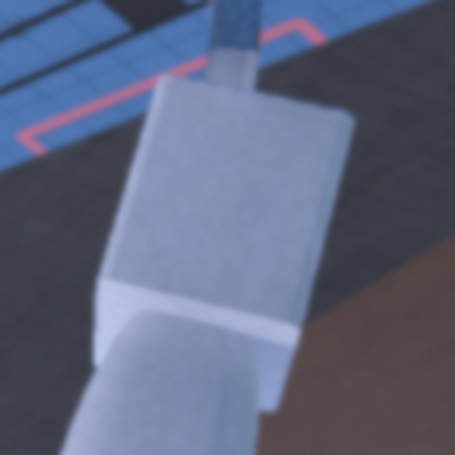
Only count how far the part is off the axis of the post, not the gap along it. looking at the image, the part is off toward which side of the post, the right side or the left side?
the right side

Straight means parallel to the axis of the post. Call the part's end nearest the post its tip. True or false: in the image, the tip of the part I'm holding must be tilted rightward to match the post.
False

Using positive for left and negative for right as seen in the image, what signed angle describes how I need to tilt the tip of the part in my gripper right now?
11°

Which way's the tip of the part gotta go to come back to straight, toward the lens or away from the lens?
Away

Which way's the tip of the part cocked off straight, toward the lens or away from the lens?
Toward

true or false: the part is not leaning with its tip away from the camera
true
